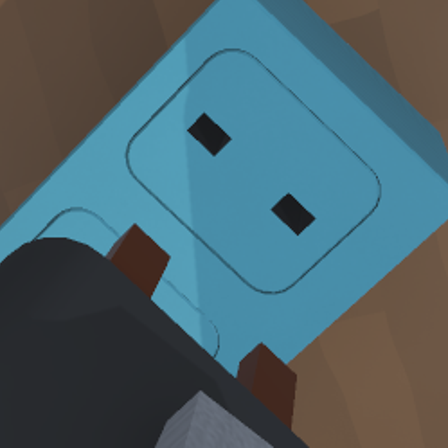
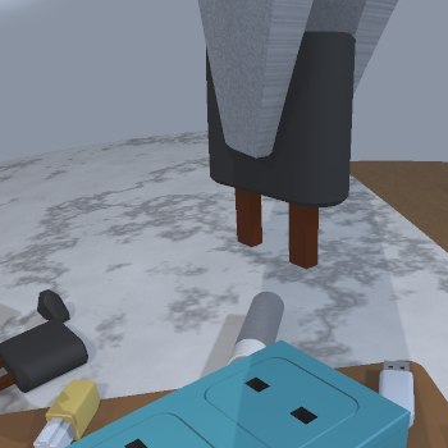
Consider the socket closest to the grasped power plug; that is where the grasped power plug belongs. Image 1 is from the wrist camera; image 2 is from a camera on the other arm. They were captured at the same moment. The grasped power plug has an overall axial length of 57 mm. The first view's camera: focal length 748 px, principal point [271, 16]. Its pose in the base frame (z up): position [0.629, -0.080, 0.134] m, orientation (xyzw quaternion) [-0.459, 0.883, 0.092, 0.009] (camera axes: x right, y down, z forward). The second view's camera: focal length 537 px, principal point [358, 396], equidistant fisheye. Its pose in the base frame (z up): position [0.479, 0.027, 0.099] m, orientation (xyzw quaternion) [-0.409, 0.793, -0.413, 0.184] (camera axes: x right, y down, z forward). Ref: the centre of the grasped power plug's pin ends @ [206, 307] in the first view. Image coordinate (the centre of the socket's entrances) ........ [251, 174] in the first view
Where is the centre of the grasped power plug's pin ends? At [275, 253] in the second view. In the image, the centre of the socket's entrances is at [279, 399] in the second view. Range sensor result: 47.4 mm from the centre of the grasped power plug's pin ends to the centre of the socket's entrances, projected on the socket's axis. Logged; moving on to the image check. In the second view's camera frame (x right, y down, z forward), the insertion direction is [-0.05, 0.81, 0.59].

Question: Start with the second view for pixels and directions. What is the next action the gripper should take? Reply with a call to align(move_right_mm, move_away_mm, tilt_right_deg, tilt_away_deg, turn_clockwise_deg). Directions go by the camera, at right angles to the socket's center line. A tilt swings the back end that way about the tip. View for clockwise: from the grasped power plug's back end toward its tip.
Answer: align(-0.4, -0.3, 0, 0, 0)
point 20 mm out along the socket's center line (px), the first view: [235, 219]
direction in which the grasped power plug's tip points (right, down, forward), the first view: [0.10, -0.16, 0.98]
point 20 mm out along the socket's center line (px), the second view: [276, 343]
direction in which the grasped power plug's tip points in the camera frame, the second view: [-0.04, 0.80, 0.59]
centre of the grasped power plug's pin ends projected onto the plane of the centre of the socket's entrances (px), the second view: [280, 398]
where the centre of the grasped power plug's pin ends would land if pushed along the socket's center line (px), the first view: [253, 172]
